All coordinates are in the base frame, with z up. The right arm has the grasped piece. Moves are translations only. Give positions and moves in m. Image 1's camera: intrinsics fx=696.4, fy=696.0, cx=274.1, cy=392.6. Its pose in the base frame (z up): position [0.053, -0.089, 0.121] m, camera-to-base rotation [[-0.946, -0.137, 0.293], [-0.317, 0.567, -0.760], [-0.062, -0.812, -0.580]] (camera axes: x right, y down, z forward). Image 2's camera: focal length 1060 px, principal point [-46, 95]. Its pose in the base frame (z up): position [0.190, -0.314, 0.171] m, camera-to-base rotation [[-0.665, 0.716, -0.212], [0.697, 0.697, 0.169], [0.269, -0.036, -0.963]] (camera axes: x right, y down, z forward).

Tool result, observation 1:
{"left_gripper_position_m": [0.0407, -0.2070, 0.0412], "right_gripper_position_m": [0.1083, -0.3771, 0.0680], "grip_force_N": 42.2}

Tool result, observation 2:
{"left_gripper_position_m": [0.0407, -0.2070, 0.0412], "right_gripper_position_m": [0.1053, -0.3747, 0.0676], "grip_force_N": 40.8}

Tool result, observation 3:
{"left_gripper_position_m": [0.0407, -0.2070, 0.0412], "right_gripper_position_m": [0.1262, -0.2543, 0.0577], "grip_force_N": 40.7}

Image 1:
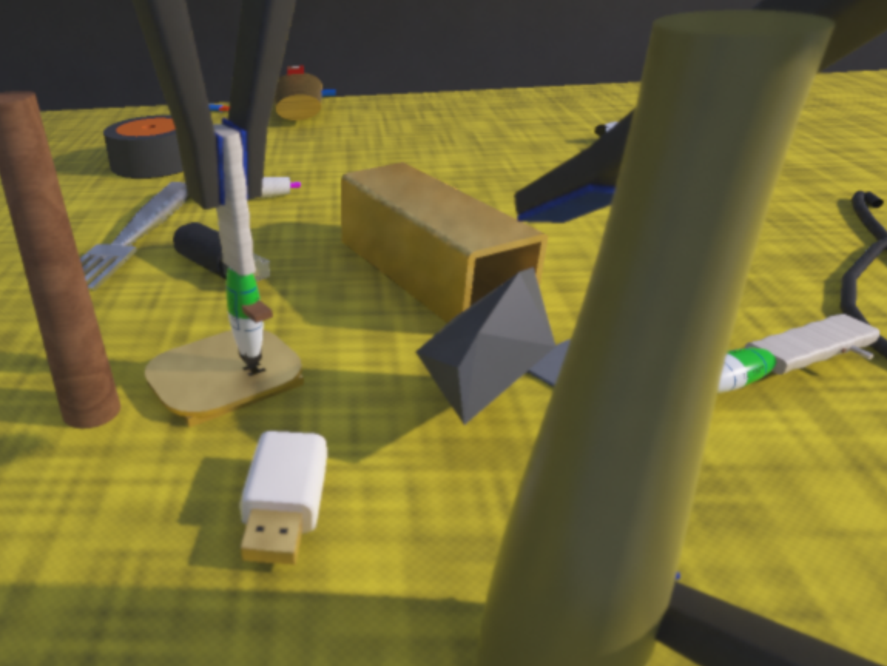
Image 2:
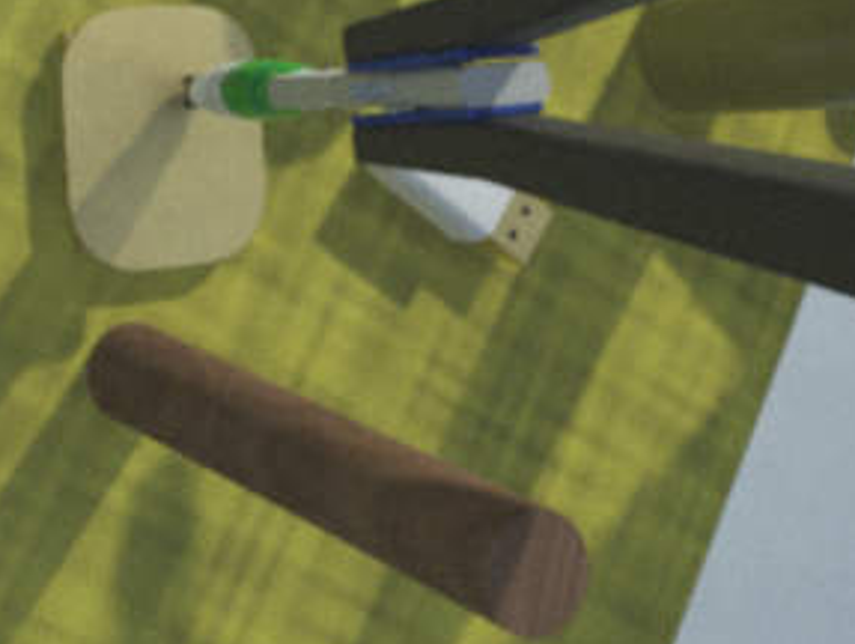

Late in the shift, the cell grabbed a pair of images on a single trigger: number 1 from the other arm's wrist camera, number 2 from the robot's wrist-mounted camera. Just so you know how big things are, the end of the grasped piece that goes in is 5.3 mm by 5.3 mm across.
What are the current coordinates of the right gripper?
[0.1262, -0.2543, 0.0577]
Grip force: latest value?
40.7 N
